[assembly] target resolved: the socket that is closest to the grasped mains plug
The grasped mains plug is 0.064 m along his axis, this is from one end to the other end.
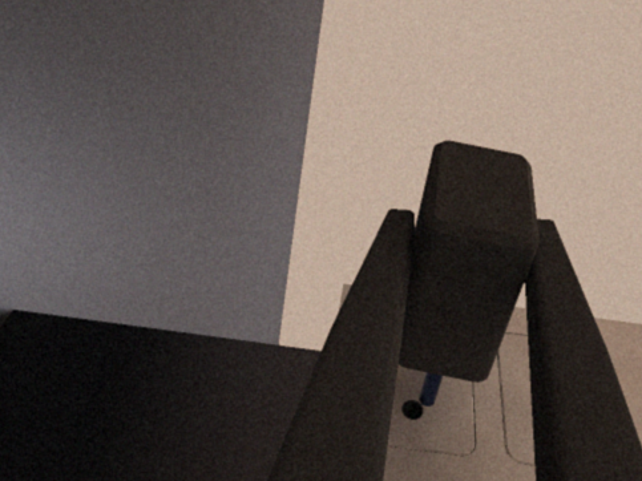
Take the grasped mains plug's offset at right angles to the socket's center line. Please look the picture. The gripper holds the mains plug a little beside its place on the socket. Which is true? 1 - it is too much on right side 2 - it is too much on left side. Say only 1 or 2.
1
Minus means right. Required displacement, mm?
4 mm
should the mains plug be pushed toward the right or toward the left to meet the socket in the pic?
toward the left
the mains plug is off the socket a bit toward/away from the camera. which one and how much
away, 3 mm
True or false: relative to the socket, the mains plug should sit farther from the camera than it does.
False
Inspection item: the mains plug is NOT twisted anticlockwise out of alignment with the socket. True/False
True
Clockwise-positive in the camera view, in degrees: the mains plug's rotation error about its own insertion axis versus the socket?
3.3°
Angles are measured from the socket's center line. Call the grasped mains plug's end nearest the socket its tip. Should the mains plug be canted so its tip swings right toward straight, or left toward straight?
Right
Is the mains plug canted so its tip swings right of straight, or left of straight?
Left
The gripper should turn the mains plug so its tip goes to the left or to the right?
So the tip goes to the right.
